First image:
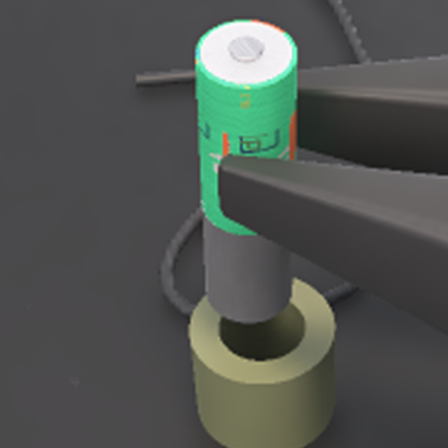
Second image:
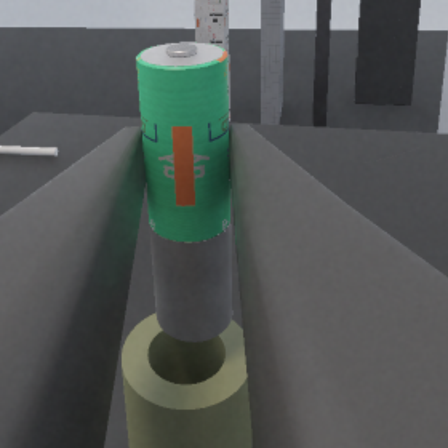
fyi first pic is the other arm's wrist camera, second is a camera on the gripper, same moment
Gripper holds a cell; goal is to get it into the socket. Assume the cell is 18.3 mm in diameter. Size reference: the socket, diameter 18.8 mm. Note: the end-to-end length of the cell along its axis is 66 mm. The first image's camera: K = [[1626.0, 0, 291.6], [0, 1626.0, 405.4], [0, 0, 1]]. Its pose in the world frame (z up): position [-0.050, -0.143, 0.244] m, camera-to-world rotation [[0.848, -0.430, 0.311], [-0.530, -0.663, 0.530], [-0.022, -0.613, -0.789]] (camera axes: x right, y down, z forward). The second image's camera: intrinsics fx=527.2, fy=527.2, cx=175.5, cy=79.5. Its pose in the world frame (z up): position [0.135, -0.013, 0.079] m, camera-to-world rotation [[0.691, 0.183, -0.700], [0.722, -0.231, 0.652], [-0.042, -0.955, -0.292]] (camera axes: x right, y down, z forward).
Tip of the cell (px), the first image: x=249, y=290
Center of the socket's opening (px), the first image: x=262, y=327
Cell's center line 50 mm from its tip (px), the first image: x=247, y=114
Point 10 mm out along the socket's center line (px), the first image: x=260, y=296
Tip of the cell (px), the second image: x=194, y=313
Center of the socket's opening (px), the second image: x=186, y=351
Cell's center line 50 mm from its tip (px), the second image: x=185, y=122
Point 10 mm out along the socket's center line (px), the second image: x=185, y=317
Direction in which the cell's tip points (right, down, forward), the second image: [0.05, 0.94, 0.33]
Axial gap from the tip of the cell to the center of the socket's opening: 8.6 mm
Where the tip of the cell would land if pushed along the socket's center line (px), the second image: x=195, y=342
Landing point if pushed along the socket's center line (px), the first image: x=250, y=317
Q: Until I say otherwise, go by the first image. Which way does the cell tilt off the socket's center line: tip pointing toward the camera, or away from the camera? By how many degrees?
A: Away, 1 degree
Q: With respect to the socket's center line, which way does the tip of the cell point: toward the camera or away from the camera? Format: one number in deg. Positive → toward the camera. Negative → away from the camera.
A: -1
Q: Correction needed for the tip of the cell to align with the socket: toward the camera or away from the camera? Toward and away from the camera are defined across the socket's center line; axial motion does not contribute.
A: Toward
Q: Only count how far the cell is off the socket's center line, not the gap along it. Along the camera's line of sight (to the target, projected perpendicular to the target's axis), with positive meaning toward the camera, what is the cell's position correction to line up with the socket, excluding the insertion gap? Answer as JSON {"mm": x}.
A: {"mm": 2.9}
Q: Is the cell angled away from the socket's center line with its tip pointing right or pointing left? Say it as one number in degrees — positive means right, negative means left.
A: -2
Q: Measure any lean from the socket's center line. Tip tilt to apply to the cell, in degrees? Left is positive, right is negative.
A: -2°
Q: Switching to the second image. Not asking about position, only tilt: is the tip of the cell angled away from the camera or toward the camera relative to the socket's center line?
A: Away
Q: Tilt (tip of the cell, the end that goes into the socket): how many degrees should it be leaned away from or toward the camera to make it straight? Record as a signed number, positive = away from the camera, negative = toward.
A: -2°
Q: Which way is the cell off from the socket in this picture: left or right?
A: right
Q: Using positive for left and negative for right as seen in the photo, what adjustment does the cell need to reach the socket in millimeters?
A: +2.2 mm
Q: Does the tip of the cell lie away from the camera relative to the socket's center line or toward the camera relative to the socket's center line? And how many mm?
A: Away, 2.9 mm
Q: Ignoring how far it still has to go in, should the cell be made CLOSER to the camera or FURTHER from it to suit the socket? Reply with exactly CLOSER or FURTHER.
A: CLOSER
